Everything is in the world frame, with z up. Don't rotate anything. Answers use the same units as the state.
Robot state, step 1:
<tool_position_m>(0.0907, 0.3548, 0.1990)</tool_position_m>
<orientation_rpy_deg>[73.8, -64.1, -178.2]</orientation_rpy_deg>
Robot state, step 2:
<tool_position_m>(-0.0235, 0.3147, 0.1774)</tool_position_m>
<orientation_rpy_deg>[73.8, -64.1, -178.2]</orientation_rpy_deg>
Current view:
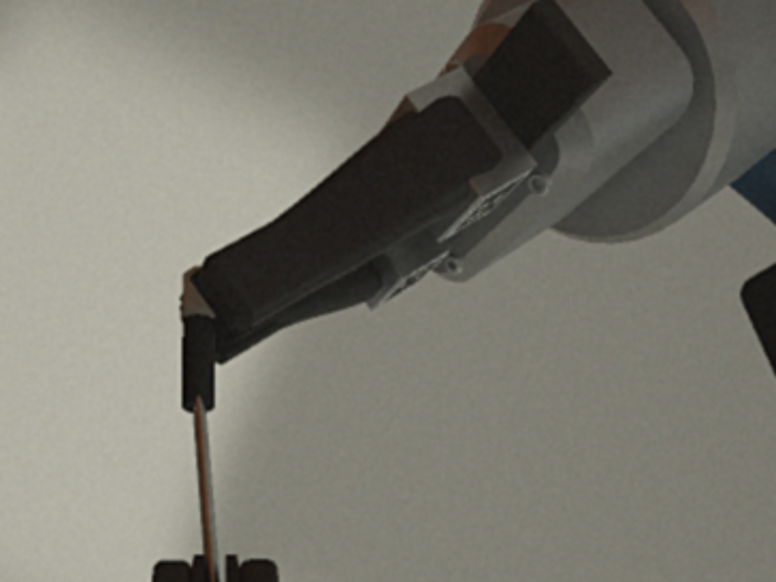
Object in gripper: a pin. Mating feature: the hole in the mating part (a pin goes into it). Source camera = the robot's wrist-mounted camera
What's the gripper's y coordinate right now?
0.3147

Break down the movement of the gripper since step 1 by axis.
(-0.1142, -0.0401, -0.0216)
